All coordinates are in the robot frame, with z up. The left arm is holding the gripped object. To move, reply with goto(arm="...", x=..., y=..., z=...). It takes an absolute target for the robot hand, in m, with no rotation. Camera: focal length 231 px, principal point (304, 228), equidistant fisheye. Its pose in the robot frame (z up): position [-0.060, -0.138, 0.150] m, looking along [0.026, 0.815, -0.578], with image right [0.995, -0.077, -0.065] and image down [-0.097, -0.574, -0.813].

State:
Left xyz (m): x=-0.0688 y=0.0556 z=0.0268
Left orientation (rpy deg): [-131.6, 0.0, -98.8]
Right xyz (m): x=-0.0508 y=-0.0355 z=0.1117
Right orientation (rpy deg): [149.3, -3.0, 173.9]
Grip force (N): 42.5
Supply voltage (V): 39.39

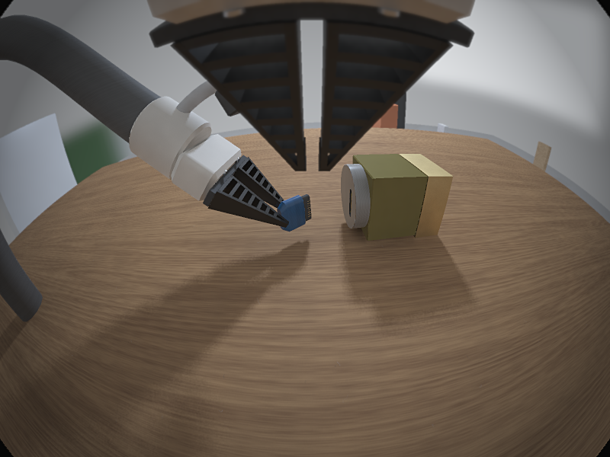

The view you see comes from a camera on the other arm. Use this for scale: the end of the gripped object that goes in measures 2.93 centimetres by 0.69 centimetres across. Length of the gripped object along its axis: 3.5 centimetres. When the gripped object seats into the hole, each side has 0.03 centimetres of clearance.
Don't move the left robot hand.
goto(arm="left", x=-0.0688, y=0.0556, z=0.0268)
